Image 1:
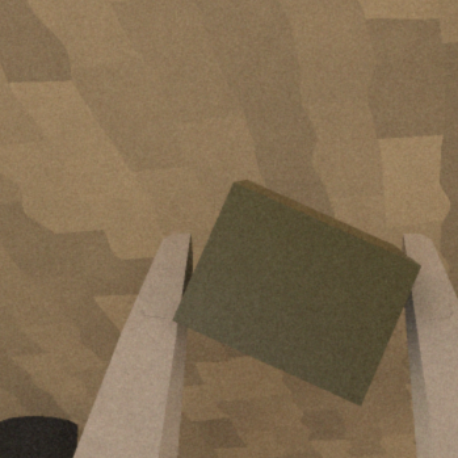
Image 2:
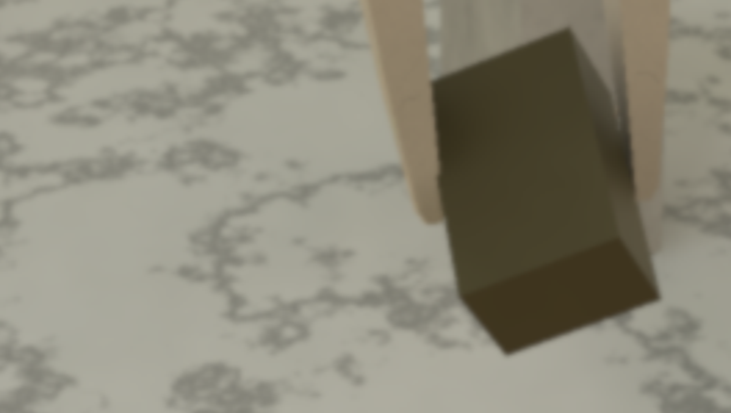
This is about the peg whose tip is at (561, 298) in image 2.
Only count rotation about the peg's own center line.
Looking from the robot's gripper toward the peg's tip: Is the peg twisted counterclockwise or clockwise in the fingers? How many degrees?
clockwise, 24°
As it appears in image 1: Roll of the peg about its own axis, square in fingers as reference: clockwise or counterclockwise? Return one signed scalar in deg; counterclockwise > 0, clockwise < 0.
-24
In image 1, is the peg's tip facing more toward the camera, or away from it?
away
